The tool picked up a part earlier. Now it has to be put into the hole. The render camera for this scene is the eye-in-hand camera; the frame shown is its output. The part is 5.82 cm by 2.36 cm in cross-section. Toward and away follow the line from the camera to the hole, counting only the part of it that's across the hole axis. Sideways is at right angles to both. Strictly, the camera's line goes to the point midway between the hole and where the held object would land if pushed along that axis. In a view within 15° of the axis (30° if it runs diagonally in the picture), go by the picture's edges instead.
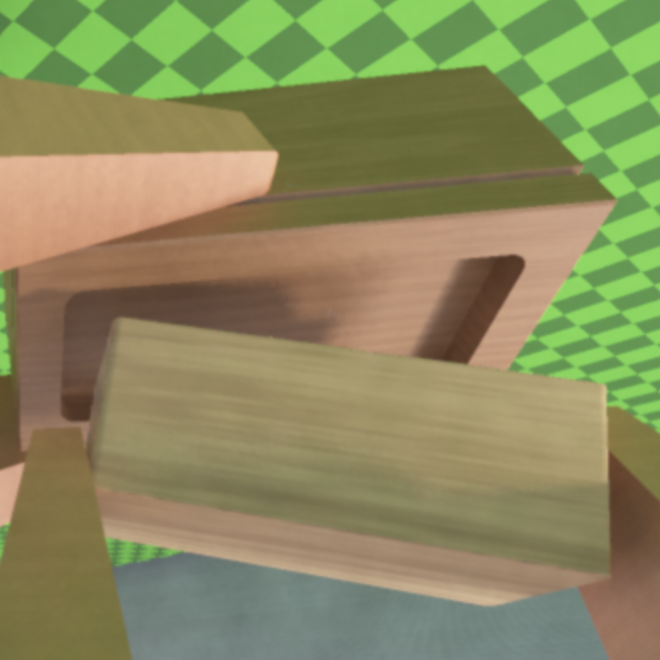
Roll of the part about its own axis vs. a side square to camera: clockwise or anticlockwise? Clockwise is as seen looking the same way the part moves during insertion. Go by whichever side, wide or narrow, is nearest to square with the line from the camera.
clockwise
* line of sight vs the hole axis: 47°
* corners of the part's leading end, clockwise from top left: (114, 315), (610, 383), (493, 448), (94, 388)
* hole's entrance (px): (270, 347)
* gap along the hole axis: 11 mm

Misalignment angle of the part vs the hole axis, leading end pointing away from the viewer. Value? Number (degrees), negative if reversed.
-12

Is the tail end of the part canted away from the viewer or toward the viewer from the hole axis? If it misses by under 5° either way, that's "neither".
away

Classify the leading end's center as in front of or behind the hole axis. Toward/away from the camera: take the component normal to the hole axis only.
in front

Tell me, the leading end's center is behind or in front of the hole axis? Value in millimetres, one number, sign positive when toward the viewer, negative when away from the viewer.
1
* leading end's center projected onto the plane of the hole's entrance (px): (292, 334)

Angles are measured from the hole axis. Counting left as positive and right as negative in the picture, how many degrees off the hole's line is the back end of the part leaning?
23°
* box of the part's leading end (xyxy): [94, 315, 610, 448]

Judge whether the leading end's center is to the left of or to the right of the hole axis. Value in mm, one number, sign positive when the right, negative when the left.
3

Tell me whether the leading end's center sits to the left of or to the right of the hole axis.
right

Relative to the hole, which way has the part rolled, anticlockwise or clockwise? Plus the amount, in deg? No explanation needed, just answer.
clockwise, 3°
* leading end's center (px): (315, 386)

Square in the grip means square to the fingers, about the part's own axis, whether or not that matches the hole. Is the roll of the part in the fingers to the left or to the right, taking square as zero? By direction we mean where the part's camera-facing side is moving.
left
